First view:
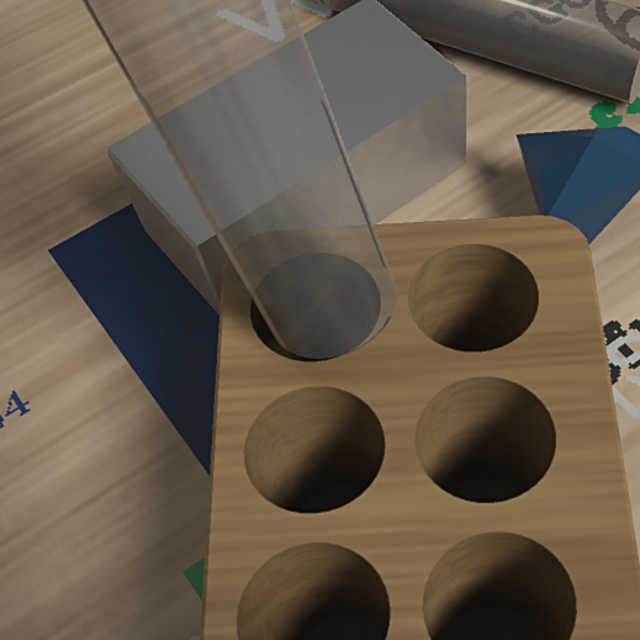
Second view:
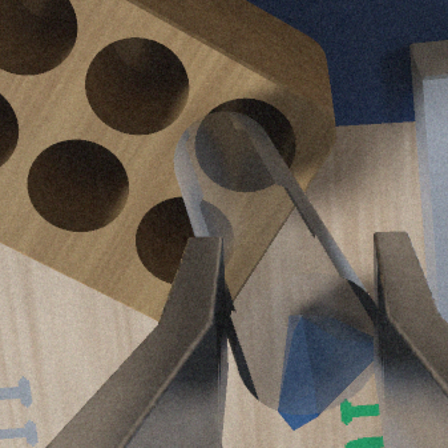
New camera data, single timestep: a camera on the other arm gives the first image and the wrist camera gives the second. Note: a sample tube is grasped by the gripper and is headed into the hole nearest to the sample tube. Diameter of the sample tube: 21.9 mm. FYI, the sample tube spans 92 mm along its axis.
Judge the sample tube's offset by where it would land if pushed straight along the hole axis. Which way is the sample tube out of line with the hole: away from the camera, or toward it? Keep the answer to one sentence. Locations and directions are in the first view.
It is out of line toward the camera.

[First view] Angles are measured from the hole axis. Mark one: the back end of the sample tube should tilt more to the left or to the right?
right

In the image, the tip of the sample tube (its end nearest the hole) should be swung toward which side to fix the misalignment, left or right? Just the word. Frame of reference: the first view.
left

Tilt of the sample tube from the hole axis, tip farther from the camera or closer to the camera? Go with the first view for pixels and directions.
closer

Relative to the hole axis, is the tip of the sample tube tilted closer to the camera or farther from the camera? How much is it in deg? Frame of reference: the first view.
8° closer

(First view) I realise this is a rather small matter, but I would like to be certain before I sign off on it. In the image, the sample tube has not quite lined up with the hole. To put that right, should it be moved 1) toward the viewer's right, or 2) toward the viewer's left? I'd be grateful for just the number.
2

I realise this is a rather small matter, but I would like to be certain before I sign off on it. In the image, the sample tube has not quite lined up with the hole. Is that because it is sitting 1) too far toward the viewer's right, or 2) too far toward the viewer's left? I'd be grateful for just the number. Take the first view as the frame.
1
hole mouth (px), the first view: (315, 305)
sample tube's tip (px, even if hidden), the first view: (334, 309)
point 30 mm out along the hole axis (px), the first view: (285, 185)
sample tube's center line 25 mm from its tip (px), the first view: (283, 199)
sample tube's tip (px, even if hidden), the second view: (223, 158)
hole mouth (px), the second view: (245, 145)
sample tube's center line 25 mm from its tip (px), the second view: (240, 195)
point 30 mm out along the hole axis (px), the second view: (241, 203)
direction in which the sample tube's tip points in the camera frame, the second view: [-0.24, -0.20, 0.95]
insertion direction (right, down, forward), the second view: [-0.06, -0.30, 0.95]
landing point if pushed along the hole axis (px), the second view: (223, 152)
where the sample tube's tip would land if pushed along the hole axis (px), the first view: (337, 320)

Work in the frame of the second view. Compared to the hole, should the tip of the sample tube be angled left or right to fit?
Right.

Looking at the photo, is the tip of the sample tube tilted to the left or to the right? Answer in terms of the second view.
To the left.

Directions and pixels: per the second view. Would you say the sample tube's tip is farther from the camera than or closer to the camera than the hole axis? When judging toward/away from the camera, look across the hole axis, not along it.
farther
